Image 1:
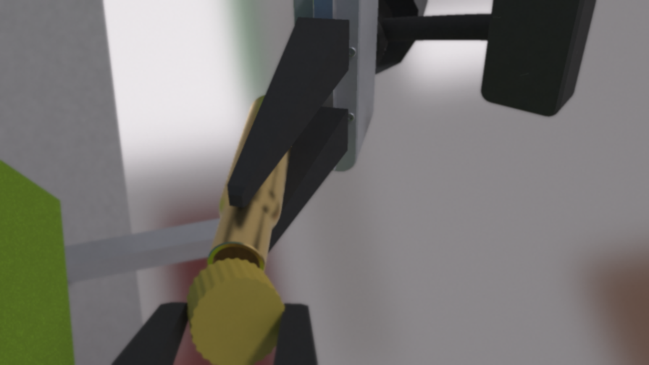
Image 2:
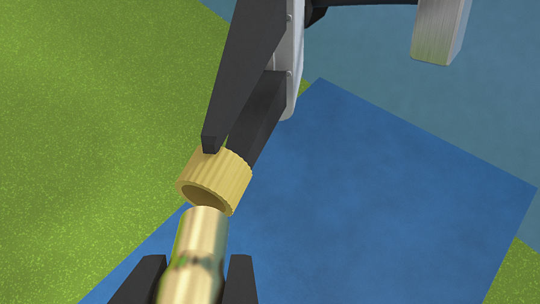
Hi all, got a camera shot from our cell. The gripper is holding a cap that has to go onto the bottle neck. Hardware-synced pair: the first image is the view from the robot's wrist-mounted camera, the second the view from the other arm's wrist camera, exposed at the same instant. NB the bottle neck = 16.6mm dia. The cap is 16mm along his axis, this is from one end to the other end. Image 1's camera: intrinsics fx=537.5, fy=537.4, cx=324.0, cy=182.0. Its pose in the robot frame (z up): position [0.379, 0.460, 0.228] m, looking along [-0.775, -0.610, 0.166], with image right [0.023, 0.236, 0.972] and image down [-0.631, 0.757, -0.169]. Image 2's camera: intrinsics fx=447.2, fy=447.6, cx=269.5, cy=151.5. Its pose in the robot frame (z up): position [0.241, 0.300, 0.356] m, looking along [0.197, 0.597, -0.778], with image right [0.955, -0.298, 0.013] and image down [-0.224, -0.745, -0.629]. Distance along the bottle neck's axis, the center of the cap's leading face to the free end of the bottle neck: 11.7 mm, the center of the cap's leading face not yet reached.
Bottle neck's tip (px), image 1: (236, 264)
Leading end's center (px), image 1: (230, 299)
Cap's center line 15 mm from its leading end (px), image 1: (238, 321)
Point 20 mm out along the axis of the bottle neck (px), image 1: (223, 317)
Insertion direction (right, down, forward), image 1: [0.02, -0.54, 0.84]
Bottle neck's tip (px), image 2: (204, 223)
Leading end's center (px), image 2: (203, 199)
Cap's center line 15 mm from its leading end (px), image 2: (222, 166)
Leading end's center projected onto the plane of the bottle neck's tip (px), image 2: (198, 223)
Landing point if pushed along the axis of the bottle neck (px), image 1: (237, 270)
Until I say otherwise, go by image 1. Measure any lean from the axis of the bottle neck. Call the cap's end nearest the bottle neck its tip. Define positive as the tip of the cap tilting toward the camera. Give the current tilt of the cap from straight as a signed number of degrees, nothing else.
-28
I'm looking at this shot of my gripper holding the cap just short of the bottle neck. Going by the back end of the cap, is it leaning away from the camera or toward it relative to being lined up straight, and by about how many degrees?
Toward the camera, 28°
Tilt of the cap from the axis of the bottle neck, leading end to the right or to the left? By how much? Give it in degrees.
Left, 12°
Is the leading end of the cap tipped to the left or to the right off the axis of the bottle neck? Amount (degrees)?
Left, 12°
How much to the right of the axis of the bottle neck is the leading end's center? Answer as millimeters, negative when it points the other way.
0.7
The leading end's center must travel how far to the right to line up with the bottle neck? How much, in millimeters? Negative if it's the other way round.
-0.7
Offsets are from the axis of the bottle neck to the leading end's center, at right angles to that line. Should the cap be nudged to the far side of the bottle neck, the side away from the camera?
No
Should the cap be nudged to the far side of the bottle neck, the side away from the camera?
No
